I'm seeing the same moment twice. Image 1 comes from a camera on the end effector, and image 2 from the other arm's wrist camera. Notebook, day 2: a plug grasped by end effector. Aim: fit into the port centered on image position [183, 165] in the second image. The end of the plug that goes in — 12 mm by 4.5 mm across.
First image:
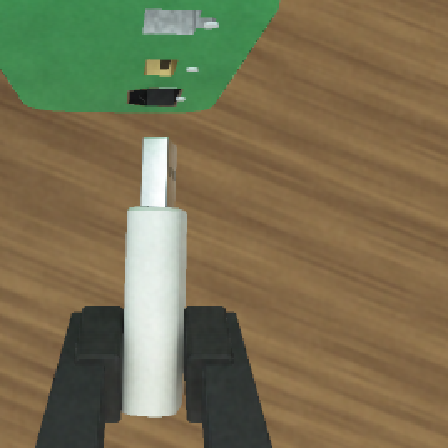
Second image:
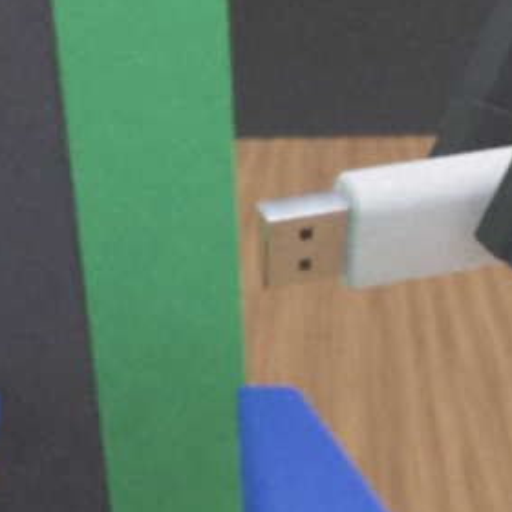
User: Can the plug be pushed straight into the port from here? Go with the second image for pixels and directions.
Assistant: Not yet. Turn the plug 10.5 deg clockwise, as seen from its rear end. Shift the plug 12.3 mm toward the top of the picture and 6.8 mm to the near side. Then push it straight in.
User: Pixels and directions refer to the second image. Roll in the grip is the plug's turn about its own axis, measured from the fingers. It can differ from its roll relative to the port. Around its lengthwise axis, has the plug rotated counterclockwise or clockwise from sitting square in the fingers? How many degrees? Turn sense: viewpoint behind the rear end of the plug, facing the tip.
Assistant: 8.1 deg counterclockwise
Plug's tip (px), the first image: [160, 141]
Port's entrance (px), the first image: [160, 67]
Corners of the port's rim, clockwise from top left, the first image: [146, 58], [178, 59], [173, 75], [143, 75]
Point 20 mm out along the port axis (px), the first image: [159, 191]
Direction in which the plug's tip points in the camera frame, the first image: [0.03, -0.99, 0.14]
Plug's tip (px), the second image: [260, 246]
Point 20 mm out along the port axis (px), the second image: [328, 143]
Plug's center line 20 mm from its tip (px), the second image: [396, 224]
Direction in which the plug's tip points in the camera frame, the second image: [-0.97, 0.14, -0.21]
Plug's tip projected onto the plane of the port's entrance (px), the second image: [188, 259]
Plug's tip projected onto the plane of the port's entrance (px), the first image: [160, 84]
